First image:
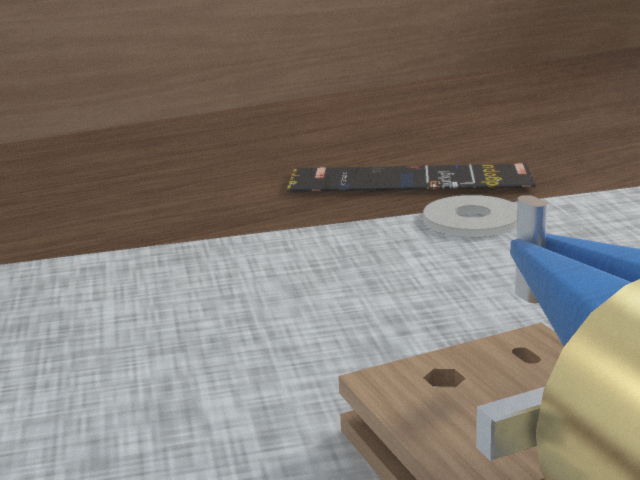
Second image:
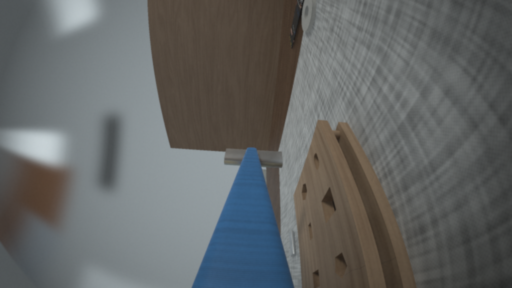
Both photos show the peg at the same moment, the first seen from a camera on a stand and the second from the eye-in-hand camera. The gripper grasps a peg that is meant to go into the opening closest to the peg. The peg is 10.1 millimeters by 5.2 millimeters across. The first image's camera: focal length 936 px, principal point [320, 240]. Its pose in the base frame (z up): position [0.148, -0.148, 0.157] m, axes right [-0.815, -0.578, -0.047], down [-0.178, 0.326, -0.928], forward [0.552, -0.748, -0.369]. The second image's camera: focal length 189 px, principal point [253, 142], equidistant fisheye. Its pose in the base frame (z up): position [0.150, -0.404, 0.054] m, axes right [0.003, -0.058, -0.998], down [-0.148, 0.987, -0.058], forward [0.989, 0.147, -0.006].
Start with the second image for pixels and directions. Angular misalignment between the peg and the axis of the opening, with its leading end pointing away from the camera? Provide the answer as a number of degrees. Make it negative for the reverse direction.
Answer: 0

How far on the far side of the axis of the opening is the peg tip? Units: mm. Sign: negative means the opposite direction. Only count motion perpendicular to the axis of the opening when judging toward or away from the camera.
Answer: 0.0

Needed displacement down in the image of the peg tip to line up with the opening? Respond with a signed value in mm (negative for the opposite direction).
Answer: 0.0
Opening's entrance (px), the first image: [526, 355]
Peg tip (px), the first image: [528, 296]
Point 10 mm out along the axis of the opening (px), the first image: [527, 325]
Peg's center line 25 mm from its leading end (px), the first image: [531, 215]
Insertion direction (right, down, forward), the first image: [0.05, 0.93, 0.37]
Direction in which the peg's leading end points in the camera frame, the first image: [0.05, 0.93, 0.37]
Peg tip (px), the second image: [281, 159]
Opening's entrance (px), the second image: [316, 161]
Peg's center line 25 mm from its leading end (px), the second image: [234, 156]
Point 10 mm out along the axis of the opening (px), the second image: [298, 160]
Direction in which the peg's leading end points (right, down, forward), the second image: [1.00, 0.06, 0.01]
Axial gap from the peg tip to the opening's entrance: 19.5 mm
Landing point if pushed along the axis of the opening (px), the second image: [316, 161]
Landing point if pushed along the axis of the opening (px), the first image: [526, 355]
